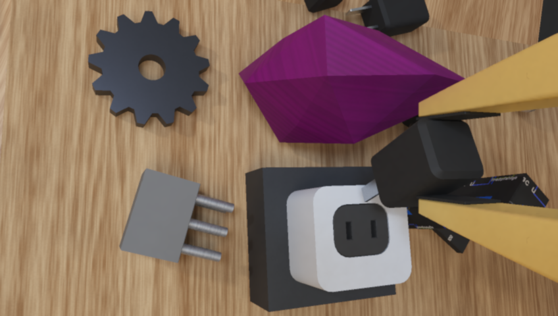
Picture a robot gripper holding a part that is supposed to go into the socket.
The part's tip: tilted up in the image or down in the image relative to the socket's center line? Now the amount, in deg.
16 degrees down
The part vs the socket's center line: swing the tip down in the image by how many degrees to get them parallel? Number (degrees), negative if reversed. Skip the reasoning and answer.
-16
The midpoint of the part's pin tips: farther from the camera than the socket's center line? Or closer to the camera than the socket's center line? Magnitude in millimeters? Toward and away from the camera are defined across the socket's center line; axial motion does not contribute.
5 mm farther
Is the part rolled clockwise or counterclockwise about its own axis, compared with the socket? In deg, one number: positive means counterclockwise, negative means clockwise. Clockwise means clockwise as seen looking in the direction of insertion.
0
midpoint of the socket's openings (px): [361, 229]
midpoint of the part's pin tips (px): [376, 194]
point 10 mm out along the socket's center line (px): [374, 230]
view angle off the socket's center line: 32 degrees
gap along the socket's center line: 5 mm
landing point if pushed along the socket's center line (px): [370, 195]
